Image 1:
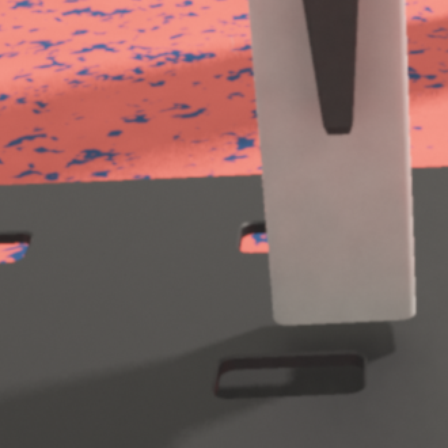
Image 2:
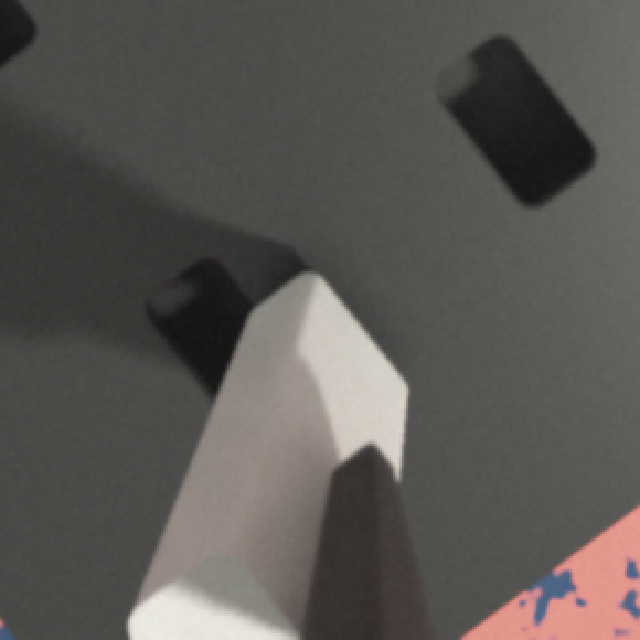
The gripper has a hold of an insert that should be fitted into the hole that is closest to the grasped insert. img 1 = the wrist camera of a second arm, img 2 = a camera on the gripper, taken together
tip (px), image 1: (344, 302)
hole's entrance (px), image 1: (290, 373)
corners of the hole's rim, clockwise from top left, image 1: (219, 356), (364, 350), (364, 392), (212, 398)
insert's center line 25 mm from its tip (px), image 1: (336, 162)
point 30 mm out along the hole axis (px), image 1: (276, 197)
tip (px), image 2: (327, 356)
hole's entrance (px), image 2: (223, 343)
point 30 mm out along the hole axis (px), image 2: (183, 457)
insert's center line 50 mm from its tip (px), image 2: (266, 615)
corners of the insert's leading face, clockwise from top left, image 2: (241, 319), (311, 265), (414, 393), (343, 446)
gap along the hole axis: 0.0057 m
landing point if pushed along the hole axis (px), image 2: (330, 338)
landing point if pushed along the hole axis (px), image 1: (346, 333)

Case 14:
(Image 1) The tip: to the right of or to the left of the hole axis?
right

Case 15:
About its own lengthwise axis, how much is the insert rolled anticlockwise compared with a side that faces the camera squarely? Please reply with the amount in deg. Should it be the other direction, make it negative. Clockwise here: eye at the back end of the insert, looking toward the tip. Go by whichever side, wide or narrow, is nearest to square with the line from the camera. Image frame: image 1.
-1

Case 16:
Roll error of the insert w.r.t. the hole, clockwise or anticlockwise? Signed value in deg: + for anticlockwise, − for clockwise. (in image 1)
1

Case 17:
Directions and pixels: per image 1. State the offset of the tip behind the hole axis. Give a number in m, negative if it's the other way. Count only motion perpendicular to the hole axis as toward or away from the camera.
0.0122

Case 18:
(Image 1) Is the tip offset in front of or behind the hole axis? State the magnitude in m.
behind, 0.0122 m

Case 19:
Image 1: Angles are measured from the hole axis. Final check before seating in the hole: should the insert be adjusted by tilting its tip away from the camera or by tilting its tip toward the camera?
It should be adjusted by tilting its tip 4° toward the camera.

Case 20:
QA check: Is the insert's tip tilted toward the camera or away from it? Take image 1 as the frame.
The tip is tilted 4° away from the camera.

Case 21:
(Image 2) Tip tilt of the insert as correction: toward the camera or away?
As correction, the tip should be tilted 3° away from the camera.

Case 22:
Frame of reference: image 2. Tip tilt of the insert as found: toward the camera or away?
As found, the tip is tilted 3° toward the camera.

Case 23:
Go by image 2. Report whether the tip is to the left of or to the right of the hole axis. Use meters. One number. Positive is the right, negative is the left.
0.0146

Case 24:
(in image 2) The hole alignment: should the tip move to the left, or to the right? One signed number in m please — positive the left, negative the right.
0.0146
